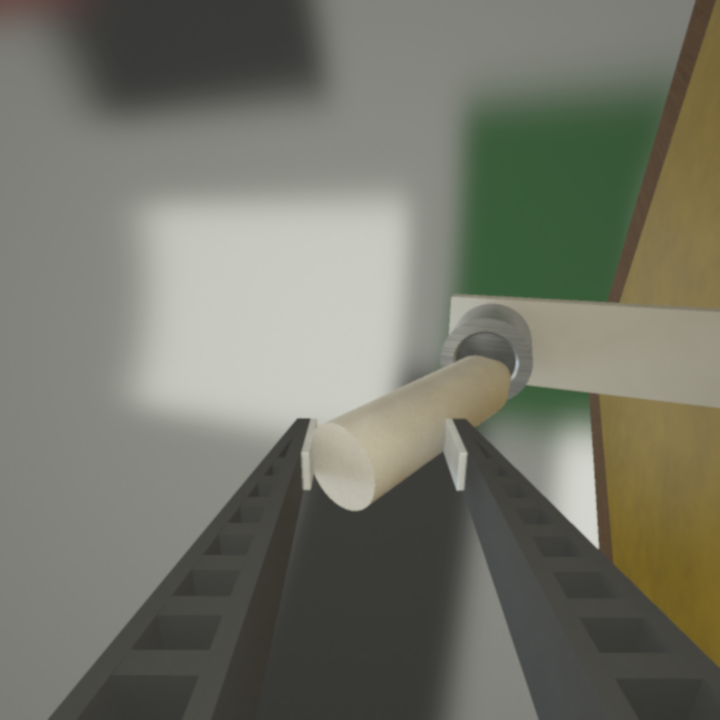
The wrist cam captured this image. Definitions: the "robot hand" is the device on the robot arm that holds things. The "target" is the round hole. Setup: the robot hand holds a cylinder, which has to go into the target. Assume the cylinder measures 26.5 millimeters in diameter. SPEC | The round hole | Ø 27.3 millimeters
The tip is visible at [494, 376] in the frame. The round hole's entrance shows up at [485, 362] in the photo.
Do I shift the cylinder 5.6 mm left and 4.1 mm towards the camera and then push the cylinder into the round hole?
No. Tilt the cylinder's back end 21° right and 3° towards the camera, pivoting on its tip. Then make that move, and slide it straight in.
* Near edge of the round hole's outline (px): [491, 334]
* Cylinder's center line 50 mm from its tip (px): [435, 410]
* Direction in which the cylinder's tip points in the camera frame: [0.67, -0.22, 0.71]
